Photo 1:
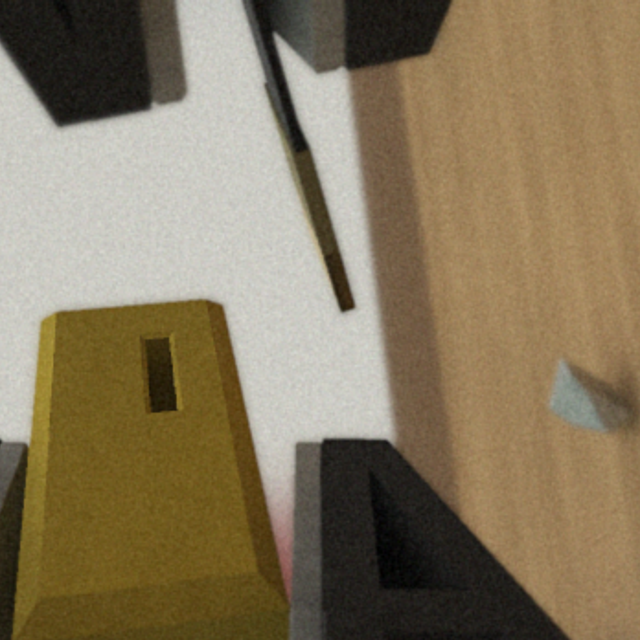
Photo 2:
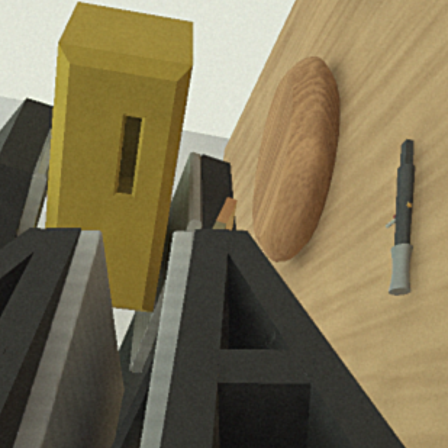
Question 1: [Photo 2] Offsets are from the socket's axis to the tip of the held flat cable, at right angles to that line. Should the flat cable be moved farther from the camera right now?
No
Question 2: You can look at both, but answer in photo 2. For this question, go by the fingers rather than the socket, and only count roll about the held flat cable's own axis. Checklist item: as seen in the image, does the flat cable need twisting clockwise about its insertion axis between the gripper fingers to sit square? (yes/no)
No
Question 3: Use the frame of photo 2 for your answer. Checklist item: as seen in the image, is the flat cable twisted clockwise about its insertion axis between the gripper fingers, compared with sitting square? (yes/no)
Yes
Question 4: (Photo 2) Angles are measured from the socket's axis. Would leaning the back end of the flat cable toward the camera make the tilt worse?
No
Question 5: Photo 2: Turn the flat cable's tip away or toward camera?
away
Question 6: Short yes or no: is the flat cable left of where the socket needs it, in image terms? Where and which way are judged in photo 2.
No
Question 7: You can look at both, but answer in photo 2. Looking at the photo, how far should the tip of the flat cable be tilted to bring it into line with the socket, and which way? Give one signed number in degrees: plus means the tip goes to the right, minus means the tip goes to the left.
-17°
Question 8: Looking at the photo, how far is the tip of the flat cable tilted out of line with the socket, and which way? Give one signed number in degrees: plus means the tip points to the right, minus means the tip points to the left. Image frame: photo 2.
17°
